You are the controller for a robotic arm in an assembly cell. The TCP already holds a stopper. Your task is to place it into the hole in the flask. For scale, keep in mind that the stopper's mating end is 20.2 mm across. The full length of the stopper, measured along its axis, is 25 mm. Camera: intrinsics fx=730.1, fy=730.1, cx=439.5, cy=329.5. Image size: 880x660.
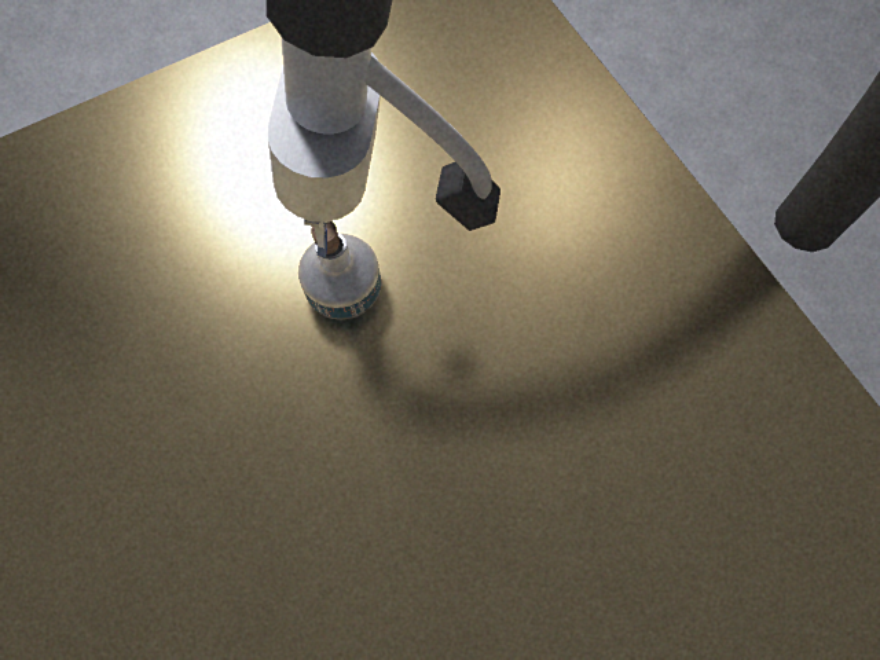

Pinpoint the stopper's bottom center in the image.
(328, 245)
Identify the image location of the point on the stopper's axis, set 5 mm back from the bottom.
(327, 242)
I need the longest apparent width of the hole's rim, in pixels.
25 px
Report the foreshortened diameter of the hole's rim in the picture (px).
22 px
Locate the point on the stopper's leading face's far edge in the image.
(325, 236)
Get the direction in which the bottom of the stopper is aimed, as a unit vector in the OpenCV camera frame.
[0.00, 0.36, 0.93]
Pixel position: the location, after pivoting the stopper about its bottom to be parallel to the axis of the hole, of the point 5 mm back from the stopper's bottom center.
(327, 242)
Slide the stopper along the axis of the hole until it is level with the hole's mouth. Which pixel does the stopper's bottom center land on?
(328, 245)
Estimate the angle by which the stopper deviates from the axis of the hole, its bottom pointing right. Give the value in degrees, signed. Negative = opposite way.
0
